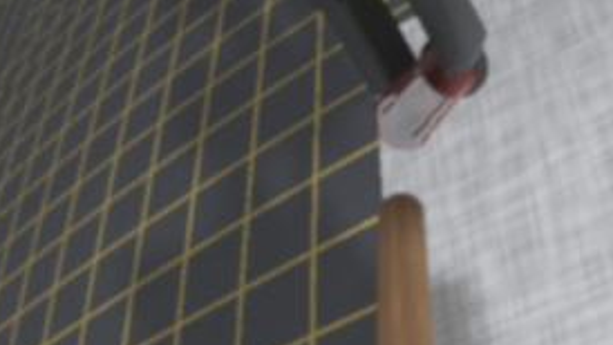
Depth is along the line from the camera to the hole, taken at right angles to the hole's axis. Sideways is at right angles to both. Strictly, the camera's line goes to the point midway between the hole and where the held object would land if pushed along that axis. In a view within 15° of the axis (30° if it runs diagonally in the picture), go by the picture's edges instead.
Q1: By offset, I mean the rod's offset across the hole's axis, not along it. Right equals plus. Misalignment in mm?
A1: 8 mm
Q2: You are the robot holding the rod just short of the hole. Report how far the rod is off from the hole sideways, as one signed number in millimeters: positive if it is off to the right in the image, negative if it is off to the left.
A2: +8 mm
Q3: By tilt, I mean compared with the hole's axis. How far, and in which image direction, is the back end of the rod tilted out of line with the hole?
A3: 16° to the right
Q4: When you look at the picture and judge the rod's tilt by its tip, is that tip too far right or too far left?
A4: The tip is too far left.
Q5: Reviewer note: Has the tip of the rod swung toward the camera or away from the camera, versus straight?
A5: The tip has swung 15° away from the camera.
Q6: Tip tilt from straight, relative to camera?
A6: 15° away from the camera.
